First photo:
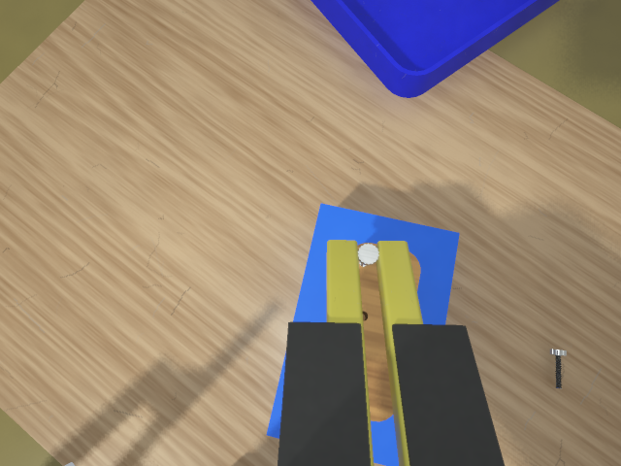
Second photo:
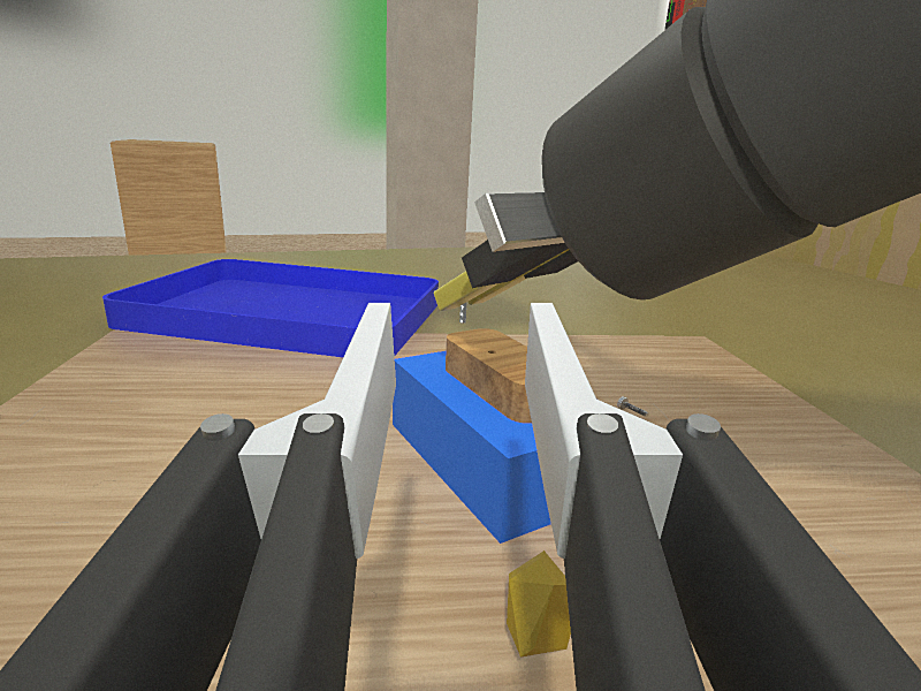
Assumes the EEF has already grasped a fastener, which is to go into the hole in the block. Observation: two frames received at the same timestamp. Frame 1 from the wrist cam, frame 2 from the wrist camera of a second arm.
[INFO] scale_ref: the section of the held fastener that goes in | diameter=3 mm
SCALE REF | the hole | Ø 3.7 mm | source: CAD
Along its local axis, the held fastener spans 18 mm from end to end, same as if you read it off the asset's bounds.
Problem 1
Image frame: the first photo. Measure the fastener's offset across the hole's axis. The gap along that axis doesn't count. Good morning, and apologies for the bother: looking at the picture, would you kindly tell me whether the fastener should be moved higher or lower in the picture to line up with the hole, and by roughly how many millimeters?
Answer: Lower, by 19.1 mm
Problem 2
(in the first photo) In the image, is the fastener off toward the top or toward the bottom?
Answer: Top
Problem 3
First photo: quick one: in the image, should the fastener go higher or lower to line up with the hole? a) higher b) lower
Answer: b
